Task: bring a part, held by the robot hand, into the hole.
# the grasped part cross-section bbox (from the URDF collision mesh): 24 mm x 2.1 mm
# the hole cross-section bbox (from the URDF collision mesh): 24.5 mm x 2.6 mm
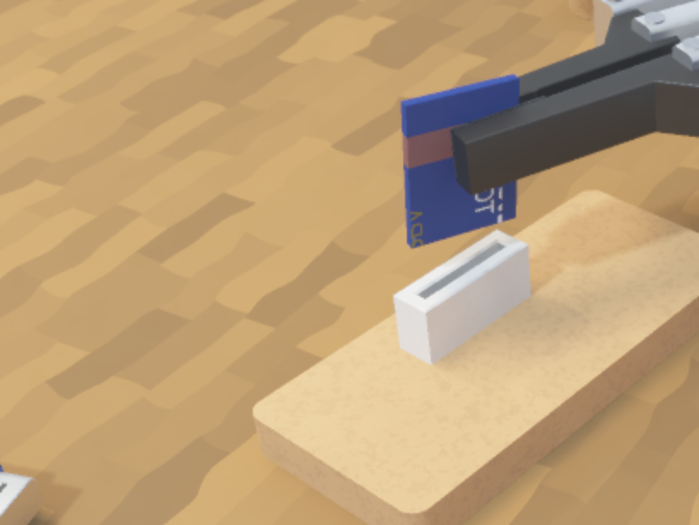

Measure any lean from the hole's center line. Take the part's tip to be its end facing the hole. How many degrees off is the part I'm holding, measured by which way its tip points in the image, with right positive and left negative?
-3.5°
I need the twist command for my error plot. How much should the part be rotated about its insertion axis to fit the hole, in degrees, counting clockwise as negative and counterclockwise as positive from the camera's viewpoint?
18.4°
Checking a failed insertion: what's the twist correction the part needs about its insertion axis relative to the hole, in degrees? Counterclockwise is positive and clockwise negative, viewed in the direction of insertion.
18.4°
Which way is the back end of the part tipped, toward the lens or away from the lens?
Toward the lens
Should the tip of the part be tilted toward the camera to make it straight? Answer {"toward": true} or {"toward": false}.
{"toward": true}
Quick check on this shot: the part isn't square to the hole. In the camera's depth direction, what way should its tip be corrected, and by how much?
Toward the camera, 1.6°
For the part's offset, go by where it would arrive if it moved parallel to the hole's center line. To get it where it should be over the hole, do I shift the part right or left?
left
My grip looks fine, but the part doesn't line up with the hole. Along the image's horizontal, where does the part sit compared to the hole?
To the right of it.
